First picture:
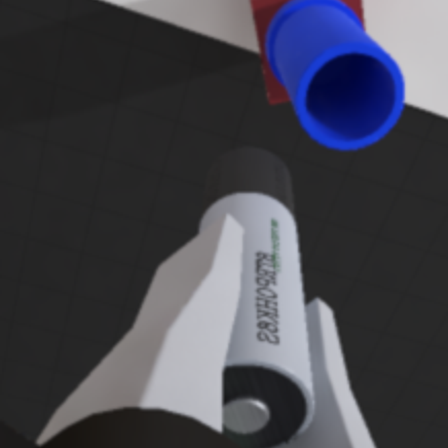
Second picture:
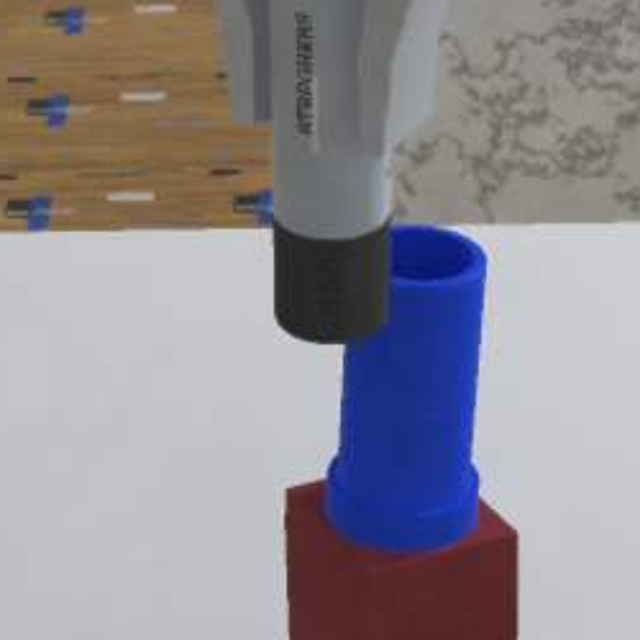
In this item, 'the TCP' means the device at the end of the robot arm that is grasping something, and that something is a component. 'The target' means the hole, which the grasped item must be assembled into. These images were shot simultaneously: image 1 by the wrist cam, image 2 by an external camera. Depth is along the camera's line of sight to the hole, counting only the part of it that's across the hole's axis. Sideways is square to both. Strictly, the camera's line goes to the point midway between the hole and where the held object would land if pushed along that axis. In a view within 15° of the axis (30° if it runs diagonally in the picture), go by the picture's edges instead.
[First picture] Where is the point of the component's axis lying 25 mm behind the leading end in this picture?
x=247, y=241
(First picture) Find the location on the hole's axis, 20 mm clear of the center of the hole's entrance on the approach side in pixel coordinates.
x=371, y=128
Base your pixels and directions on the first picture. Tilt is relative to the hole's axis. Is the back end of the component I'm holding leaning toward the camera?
No.
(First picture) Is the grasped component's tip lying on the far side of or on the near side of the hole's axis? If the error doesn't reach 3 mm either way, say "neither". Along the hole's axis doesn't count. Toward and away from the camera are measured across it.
Far side
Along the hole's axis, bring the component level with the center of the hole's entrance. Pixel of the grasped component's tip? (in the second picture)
x=331, y=319
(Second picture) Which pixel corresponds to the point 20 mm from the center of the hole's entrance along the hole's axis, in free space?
x=424, y=159
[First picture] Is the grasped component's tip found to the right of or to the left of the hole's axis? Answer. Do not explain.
Left
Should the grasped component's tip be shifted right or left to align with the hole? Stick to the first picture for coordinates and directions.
Right
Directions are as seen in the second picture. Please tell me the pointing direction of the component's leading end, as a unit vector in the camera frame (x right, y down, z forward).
[0.01, 0.85, 0.53]
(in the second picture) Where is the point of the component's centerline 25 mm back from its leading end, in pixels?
x=331, y=195
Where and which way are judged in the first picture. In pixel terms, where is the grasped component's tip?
x=248, y=184
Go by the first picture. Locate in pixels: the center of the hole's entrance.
x=350, y=98
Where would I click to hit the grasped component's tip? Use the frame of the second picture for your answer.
x=332, y=314
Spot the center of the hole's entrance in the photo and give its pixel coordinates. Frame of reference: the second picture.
x=418, y=254
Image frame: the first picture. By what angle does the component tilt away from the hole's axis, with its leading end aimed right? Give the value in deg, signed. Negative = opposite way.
5
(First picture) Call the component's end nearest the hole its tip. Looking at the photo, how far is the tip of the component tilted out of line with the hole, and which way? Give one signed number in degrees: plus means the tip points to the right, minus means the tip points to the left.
5°
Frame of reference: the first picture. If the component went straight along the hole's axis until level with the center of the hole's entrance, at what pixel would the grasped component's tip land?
x=248, y=182
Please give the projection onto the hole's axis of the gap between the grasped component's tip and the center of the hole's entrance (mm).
1
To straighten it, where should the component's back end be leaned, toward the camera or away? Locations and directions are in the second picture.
It should be leaned away from the camera.
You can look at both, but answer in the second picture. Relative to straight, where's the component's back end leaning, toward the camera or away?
It's leaning toward the camera.
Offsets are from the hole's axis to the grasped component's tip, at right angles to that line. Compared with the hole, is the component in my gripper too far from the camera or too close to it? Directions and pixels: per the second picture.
It's too close to the camera.
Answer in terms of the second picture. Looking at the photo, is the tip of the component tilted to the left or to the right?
To the right.
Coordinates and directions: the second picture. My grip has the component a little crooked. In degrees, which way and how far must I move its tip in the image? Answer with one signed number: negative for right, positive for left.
3°
